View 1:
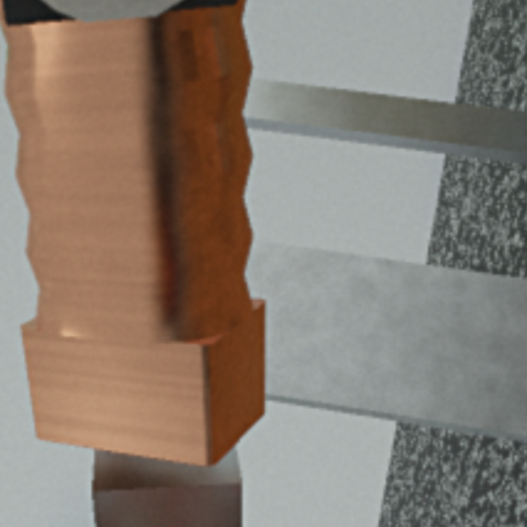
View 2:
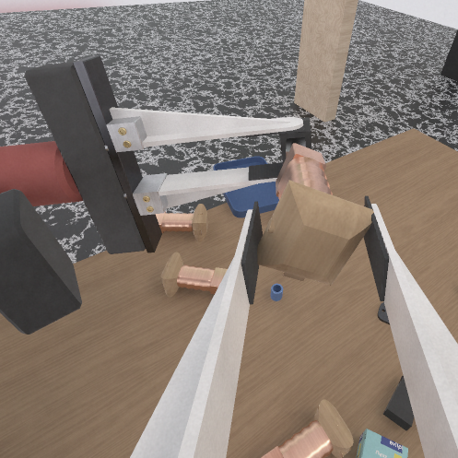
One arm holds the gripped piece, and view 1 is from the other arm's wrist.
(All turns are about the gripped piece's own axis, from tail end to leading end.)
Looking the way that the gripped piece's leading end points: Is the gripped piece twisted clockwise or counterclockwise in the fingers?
Clockwise

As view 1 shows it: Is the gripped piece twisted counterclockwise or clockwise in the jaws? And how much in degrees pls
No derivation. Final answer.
Clockwise, 28°
